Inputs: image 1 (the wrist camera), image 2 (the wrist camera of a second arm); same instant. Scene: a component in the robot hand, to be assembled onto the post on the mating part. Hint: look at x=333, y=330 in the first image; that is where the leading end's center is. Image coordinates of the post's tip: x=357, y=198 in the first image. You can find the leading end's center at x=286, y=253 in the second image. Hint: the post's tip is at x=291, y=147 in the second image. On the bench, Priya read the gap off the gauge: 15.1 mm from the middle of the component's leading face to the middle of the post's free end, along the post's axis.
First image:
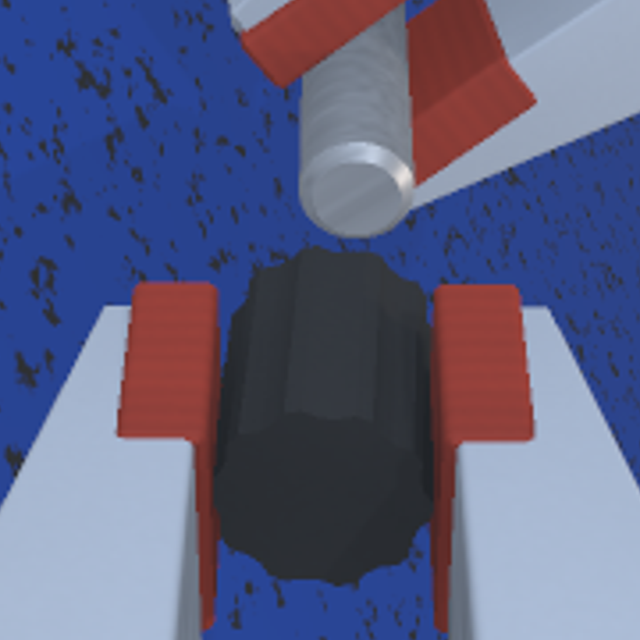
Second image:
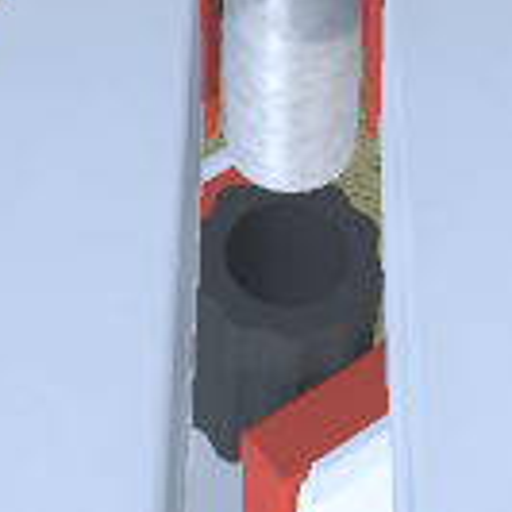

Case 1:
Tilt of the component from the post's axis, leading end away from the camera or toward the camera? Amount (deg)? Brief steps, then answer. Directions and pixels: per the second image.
Leading end at x=286, y=253
10 mm back along its center line: x=278, y=329
If it were straight, that would be at x=286, y=331
The difference has a component of 1.6 px away from the camera
At about 11.44 px/mm, that's 1.6 / 11.44 = 0.1 mm
Its rear end leans asin(0.1 / 10) = 1° that way, so its leading end points toward the camera
Answer: 1 deg toward
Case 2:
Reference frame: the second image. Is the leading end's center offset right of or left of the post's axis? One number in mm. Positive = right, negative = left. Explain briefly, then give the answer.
Leading end at x=286, y=253, post at x=291, y=147
Gap along the axis ≈ 15.1 mm
Pushed straight on, it lands at x=287, y=124
Its miss has a component of 4.0 px left
Scale that way ≈ 14.82 px/mm
Offset = 4.0 / 14.82 = 0.3 mm
Answer: -0.3
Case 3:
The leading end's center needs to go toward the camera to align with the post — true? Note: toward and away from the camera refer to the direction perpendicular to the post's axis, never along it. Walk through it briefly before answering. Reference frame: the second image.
The second image: leading end at x=286, y=253, post at x=291, y=147
The first image: leading end at x=333, y=330, post at x=357, y=198
Let g be the gap along the axis, d the offset away from the second image's camera, and s the offset to the right in the second image
s ≈ -0.3 mm
In the second image it looks 7.6 mm out along the axis: 0.61 g - 0.8 d = 7.6
In the first image it looks 9.2 mm out along the axis: 0.56 g + 0.48 d + 0.68 s = 9.2
Solving: g = 15.1 mm, d = 2.0 mm
Answer: yes
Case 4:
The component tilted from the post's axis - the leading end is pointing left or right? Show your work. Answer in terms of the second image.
Leading end at x=286, y=253
10 mm back along its center line: x=278, y=329
If it were straight, that would be at x=286, y=331
The difference has a component of 7.7 px left
At about 13.29 px/mm, that's 7.7 / 13.29 = 0.6 mm
Its rear end leans asin(0.6 / 10) = 3° that way, so its leading end points right
Answer: right
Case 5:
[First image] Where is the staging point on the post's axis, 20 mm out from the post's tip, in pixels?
x=359, y=363
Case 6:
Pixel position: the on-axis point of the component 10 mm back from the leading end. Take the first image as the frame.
x=326, y=417
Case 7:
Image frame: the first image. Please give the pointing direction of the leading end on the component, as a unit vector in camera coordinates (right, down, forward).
[0.07, -0.56, 0.82]
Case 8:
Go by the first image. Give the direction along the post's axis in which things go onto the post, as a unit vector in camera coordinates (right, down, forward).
[0.03, -0.60, 0.80]
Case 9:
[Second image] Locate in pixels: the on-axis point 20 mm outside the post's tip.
x=290, y=315
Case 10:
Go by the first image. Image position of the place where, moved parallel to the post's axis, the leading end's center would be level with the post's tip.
x=333, y=209
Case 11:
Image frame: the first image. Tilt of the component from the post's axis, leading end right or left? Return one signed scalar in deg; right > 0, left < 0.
3
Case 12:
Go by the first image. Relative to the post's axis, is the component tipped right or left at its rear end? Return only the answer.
left
